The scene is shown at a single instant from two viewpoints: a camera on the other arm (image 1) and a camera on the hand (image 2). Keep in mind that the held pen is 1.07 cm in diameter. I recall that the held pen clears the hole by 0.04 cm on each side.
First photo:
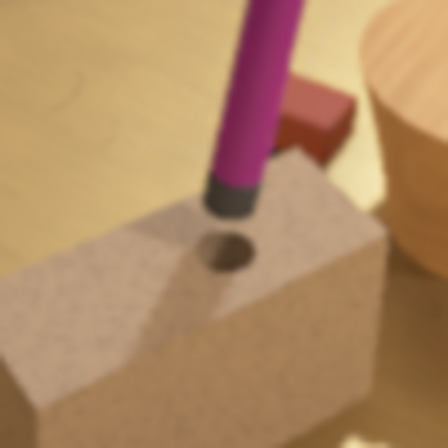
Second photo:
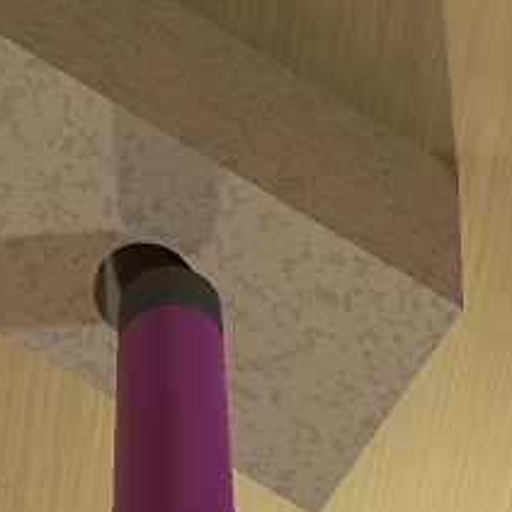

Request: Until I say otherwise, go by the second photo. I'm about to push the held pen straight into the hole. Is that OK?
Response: No. Tilt the held pen's tail end 9.0° left and 3.8° toward the camera, pivoting on its leading end. Move the held pen 2.9 mm left and 2.6 mm away from the camera. Then push it straight in.
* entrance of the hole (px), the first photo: (226, 251)
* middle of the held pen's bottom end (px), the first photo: (227, 207)
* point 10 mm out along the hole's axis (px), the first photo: (227, 210)
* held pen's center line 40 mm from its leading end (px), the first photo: (270, 26)
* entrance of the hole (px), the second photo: (146, 292)
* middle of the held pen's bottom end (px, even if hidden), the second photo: (169, 306)
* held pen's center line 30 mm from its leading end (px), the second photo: (172, 473)
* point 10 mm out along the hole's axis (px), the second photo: (132, 330)
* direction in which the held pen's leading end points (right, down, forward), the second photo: [0.01, -0.43, 0.90]
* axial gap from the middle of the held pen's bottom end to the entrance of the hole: 7.2 mm
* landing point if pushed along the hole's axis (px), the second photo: (178, 279)
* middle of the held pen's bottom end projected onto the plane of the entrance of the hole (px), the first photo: (226, 236)
